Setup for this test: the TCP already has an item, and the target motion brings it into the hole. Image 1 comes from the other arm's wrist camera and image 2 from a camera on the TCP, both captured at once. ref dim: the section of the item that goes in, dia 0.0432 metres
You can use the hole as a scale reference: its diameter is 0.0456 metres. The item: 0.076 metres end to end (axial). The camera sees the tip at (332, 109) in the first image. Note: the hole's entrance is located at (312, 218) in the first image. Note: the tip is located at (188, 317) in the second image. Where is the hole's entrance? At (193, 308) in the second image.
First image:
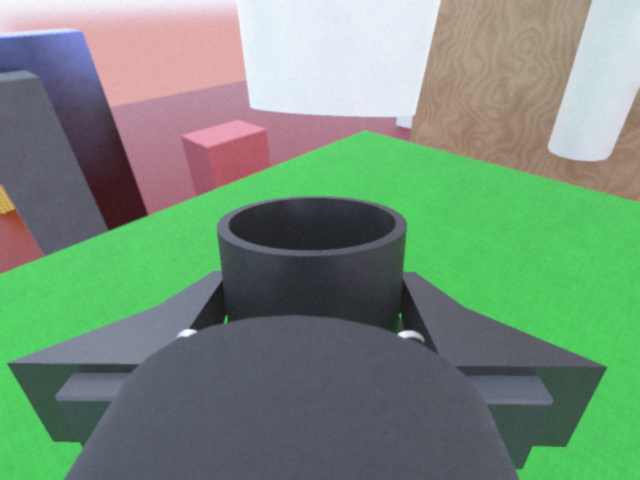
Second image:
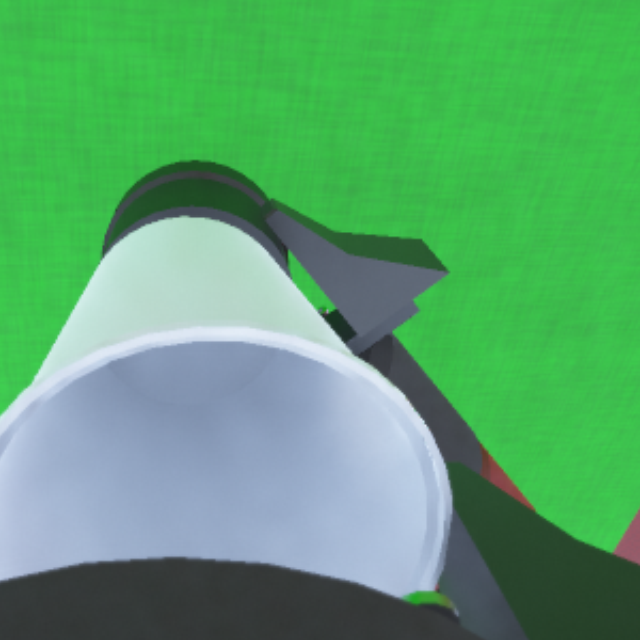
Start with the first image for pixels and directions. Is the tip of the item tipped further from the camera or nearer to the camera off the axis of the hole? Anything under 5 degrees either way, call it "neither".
neither
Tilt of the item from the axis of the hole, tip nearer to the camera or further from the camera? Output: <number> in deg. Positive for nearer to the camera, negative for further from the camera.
-2
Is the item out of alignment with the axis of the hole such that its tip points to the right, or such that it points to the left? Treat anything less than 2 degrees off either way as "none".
Left
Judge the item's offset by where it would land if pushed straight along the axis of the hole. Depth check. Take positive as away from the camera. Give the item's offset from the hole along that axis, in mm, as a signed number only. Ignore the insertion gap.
+7
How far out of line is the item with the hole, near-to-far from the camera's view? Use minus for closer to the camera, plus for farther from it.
+7 mm
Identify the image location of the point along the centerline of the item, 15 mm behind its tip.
(335, 46)
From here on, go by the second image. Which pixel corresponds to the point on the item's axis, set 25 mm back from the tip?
(193, 369)
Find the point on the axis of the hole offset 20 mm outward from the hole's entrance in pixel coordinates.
(192, 340)
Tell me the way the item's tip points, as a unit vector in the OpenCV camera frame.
[-0.08, -0.45, 0.89]
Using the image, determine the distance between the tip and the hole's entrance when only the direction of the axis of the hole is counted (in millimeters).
28
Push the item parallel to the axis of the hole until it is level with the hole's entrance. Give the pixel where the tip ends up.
(191, 273)
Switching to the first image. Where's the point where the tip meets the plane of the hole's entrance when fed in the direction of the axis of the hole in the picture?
(332, 211)
